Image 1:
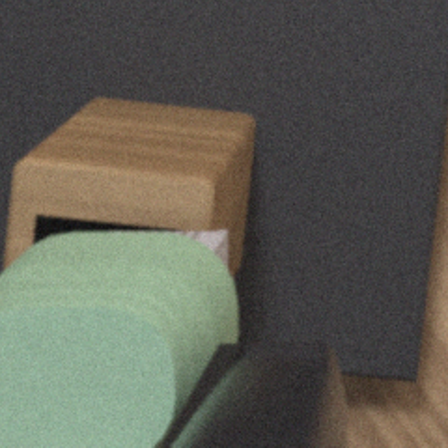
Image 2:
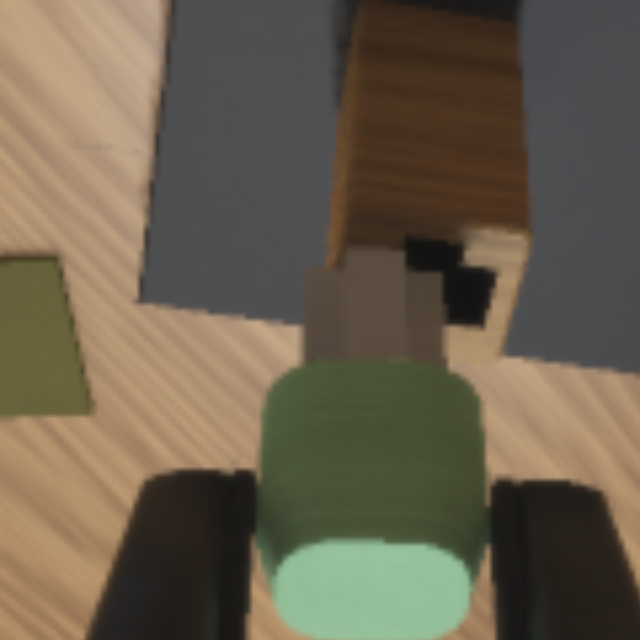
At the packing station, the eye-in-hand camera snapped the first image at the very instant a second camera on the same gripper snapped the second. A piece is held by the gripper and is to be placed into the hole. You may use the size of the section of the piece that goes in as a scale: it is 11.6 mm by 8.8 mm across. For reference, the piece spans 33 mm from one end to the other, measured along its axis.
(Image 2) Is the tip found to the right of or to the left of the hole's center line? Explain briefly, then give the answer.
Tip at (372, 297), hole at (424, 290)
Gap along the axis ≈ 1.7 mm
Pushed straight in, it lands at (373, 284)
Its miss has a component of 51.4 px left
Scale that way ≈ 11.55 px/mm
Offset = 51.4 / 11.55 = 4.5 mm
Final answer: Left
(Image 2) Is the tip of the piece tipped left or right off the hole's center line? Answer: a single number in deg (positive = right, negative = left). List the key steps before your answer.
Tip at (372, 297)
30 mm back along its center line: (372, 559)
If it were straight, that would be at (360, 559)
The difference has a component of 12.0 px right
At about 13.74 px/mm, that's 12.0 / 13.74 = 0.9 mm
Its rear end leans asin(0.9 / 30) = 2° that way, so its tip points left
Final answer: -2
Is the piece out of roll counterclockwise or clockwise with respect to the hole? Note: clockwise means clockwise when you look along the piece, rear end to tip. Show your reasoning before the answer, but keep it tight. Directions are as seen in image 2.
Across its tip, its midline runs from (304, 295) to (440, 299)
Matched to the hole, that would run from (305, 289) to (439, 306)
So it's rolled about 7° counterclockwise
Final answer: Counterclockwise
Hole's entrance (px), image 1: (104, 263)
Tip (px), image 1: (156, 271)
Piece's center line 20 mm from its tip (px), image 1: (107, 334)
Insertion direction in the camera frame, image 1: [-0.05, -0.08, 1.00]
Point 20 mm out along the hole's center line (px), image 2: (422, 452)
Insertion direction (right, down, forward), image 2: [0.03, -0.60, 0.80]
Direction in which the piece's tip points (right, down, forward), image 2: [0.00, -0.60, 0.80]
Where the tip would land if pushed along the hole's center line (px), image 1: (159, 266)
